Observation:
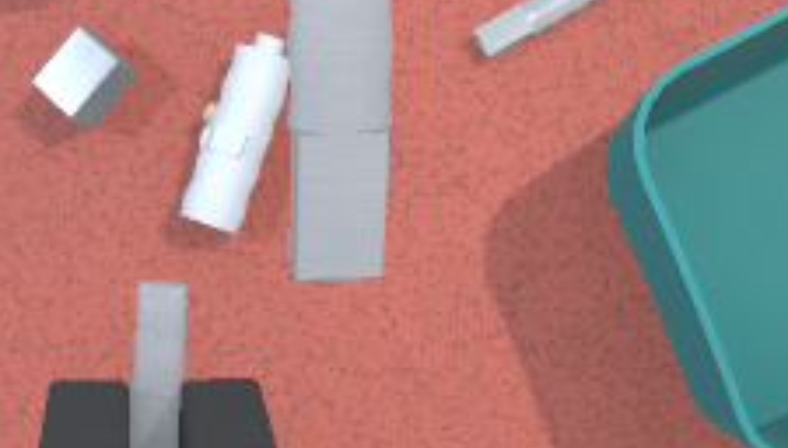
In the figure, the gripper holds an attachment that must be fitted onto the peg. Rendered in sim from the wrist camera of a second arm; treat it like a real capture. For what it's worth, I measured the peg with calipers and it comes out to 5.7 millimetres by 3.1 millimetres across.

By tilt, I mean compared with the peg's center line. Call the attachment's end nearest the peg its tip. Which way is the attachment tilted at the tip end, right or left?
Right

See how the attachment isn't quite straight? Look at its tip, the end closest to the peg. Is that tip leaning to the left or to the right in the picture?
Right

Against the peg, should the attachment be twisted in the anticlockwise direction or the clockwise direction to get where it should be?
clockwise

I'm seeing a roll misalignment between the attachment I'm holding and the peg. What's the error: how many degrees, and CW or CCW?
13° CCW

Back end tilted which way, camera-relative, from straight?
Toward the camera.

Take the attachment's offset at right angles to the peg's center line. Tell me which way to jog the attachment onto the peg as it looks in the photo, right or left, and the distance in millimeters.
Left, 19.3 millimeters

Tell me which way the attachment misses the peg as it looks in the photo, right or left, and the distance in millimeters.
Right, 19.3 millimeters
